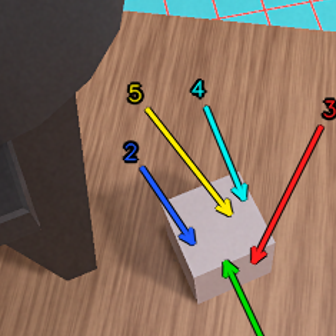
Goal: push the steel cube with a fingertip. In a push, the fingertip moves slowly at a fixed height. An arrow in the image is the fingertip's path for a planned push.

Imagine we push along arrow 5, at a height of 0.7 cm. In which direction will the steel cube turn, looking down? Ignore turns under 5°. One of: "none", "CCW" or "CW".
CW
